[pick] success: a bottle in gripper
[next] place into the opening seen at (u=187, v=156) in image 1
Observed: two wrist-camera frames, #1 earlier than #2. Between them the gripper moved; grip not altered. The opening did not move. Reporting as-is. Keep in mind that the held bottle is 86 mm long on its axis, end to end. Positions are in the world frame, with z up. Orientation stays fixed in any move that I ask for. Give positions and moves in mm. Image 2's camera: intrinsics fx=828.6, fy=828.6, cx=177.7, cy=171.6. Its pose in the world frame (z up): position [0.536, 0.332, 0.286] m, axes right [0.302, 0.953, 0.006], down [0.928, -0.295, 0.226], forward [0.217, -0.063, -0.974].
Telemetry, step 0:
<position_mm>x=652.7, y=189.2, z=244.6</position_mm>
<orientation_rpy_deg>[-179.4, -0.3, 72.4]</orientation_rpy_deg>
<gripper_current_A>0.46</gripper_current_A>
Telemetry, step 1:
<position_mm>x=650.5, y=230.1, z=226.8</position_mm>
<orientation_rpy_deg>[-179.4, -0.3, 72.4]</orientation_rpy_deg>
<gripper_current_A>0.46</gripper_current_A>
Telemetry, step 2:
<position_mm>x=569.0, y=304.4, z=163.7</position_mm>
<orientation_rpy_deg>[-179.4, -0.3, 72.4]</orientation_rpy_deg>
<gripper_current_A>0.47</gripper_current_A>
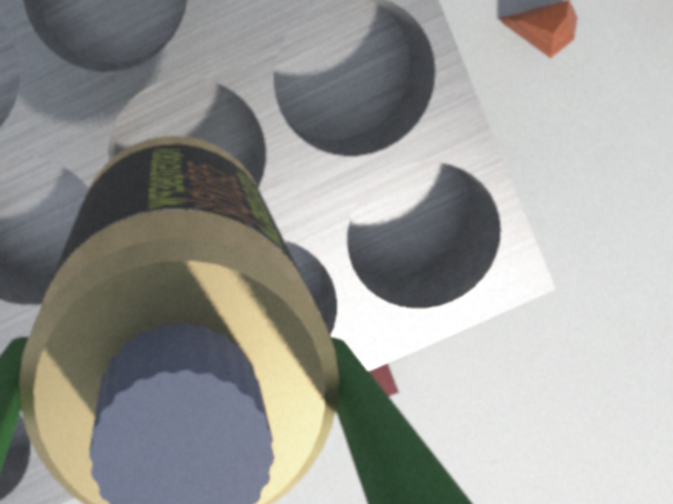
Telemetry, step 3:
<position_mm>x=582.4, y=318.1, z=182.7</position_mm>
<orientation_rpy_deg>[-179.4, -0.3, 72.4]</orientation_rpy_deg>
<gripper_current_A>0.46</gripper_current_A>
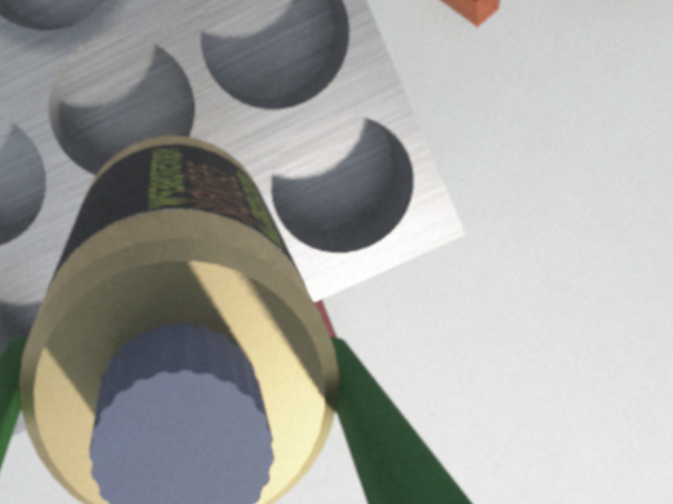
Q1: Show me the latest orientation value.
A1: [-179.4, -0.3, 72.4]

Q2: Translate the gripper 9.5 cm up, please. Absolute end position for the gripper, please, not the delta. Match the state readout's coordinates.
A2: x=582.4, y=318.1, z=277.7

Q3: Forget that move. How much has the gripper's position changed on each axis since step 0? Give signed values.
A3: x=-70.3, y=128.9, z=-61.9
